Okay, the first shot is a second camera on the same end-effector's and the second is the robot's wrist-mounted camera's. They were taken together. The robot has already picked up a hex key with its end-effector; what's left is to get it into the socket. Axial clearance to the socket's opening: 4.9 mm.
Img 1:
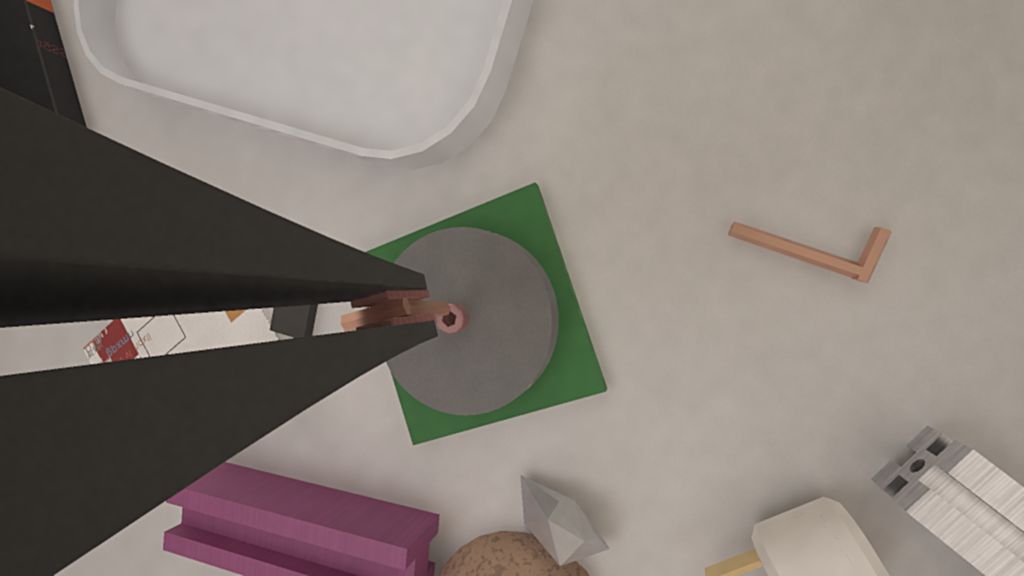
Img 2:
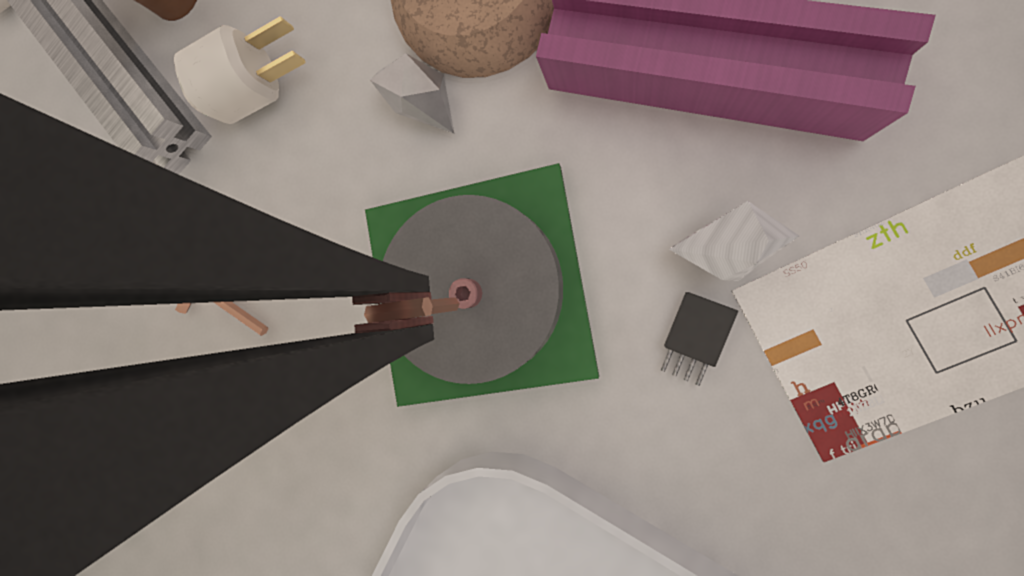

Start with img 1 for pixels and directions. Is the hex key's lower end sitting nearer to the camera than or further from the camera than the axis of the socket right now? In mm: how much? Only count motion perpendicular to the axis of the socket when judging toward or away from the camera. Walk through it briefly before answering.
Img 1: leading end at [443, 308], socket at [448, 318]
Img 2: leading end at [453, 304], socket at [462, 293]
Let g be the gap along the axis, d the offset away from img 1's camera, and s the offset downward in img 1
s ≈ -3.0 mm
In img 1 it looks 0.9 mm out along the axis: 0.4 g + 0.92 d + 0.02 s = 0.9
In img 2 it looks 2.6 mm out along the axis: 0.32 g - 0.95 d - 0.02 s = 2.6
Solving: g = 4.8 mm, d = -1.1 mm
=> 1.1 mm nearer
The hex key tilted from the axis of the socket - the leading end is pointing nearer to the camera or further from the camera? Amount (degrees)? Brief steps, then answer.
If it were straight, the hex key would be seen about 24° from end-on
It's seen about 16° from end-on
Its rear end leans 24 - 16 = 8° nearer to the camera, so its leading end points further from the camera
=> 8 degrees further
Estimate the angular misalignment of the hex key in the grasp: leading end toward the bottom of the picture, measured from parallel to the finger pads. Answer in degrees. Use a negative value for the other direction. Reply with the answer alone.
1
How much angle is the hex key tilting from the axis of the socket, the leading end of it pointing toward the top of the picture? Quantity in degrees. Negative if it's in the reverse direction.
-2
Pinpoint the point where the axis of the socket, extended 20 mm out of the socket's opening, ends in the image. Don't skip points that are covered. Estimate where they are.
[417, 324]
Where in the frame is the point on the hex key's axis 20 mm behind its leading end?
[420, 308]
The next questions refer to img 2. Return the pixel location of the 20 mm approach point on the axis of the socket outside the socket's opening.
[437, 293]
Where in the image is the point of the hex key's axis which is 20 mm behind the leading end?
[415, 308]
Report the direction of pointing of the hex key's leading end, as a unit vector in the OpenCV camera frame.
[0.36, -0.02, 0.93]
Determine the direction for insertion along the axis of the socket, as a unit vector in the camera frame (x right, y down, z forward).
[0.23, 0.01, 0.97]
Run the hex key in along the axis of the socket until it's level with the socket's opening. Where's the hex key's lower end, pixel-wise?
[459, 303]
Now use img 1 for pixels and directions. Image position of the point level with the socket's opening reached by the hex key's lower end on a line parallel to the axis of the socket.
[450, 308]
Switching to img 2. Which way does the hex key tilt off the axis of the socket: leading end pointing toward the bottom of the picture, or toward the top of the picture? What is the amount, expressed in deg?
1 degree up
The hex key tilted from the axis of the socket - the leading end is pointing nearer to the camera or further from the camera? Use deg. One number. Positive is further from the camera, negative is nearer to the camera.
-8
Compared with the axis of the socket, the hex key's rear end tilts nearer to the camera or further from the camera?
Further
